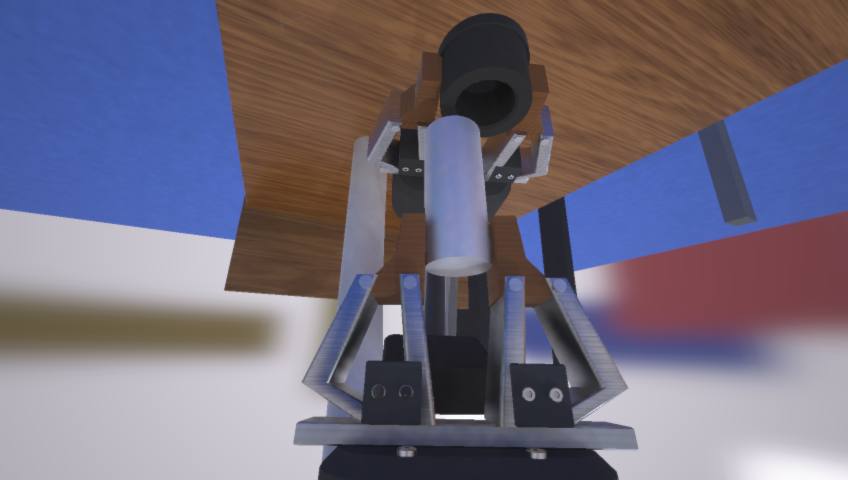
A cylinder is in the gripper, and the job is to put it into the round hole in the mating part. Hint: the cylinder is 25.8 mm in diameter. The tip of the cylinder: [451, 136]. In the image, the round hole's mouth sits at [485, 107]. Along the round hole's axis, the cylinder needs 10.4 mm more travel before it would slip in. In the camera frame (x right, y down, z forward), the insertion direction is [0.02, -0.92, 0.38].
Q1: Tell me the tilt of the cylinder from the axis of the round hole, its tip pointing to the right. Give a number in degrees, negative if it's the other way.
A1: -1
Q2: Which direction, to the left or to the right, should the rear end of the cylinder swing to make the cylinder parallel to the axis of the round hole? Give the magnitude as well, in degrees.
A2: left, 1°
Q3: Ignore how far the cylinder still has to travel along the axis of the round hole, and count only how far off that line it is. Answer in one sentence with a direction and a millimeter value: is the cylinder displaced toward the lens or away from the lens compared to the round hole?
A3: It is displaced 5 mm away from the lens.
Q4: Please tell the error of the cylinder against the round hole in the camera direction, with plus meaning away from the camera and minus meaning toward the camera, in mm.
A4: +5 mm
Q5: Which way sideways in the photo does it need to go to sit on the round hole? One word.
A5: right
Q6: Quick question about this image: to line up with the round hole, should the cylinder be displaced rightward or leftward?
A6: It should be displaced rightward.
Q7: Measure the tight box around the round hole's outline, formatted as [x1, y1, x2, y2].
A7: [455, 82, 515, 127]
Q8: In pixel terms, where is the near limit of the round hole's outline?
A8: [485, 82]
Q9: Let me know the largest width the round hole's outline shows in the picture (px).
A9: 61 px
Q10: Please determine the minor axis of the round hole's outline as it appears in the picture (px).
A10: 45 px
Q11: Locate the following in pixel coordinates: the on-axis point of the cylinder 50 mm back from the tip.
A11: [456, 234]
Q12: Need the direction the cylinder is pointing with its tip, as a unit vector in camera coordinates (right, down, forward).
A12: [-0.01, -0.92, 0.38]
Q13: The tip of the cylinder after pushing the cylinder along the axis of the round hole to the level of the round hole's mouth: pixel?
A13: [451, 119]
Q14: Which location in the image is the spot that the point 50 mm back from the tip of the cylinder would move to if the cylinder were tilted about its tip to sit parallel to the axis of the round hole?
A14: [453, 234]
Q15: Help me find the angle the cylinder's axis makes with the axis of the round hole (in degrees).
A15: 1°
